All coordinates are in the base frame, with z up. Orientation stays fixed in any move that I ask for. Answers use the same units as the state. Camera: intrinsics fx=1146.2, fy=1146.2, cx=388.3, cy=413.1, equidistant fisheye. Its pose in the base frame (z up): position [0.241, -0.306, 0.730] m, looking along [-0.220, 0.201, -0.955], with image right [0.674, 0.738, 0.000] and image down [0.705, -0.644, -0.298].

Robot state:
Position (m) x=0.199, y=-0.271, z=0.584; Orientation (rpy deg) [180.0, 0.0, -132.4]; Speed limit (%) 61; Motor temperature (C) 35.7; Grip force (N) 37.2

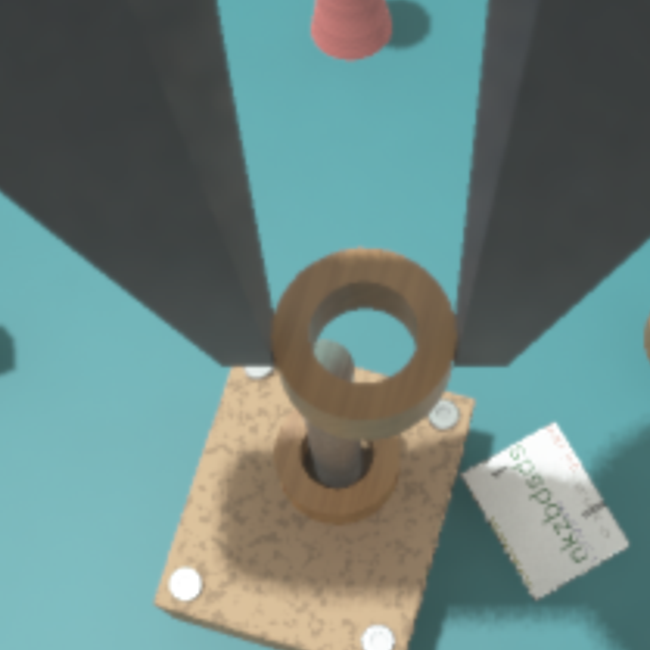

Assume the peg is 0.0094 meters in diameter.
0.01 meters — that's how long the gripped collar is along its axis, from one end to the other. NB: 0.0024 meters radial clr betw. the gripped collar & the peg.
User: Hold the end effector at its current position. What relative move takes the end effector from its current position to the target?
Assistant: x=0.000, y=0.000, z=0.000
